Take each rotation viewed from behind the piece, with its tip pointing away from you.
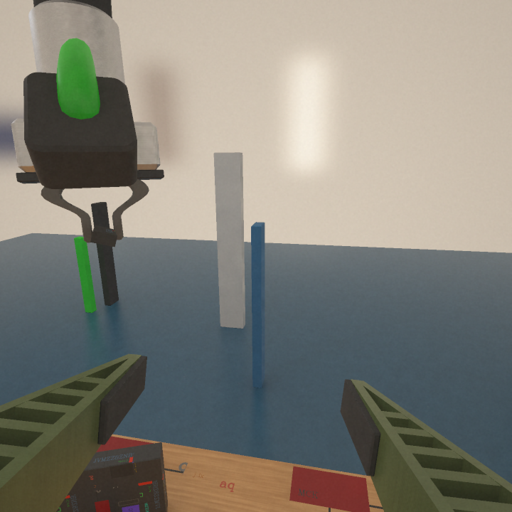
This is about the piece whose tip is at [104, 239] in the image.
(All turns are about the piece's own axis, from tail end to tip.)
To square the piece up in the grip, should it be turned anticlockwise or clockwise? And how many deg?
18.1° clockwise
